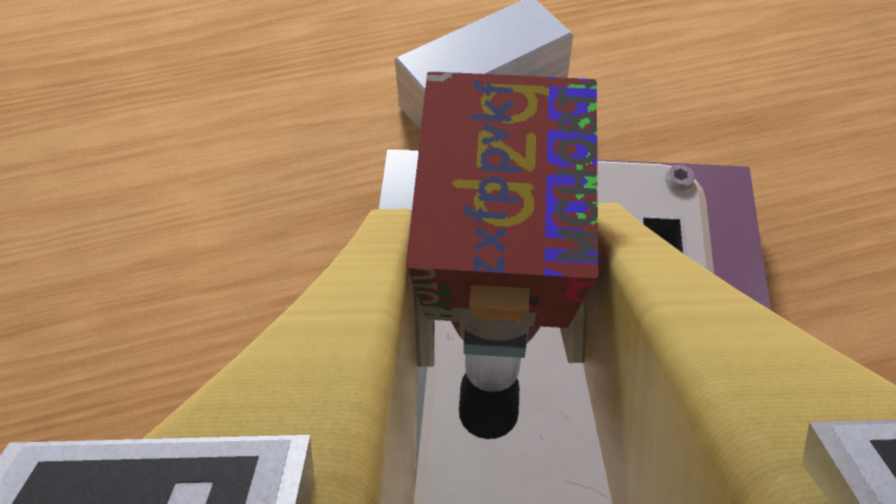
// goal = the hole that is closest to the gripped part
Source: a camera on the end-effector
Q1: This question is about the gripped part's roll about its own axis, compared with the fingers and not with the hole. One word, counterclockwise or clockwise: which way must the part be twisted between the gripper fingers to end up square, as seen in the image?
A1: counterclockwise

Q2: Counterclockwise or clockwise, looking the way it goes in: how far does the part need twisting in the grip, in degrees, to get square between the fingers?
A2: counterclockwise, 5.5 degrees

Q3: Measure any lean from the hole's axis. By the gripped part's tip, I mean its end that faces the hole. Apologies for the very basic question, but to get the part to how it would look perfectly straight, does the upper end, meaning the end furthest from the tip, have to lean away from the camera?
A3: Yes

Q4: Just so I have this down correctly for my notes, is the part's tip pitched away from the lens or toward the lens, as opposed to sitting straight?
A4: Away

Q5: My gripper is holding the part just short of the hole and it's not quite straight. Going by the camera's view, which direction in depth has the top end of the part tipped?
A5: Toward the camera
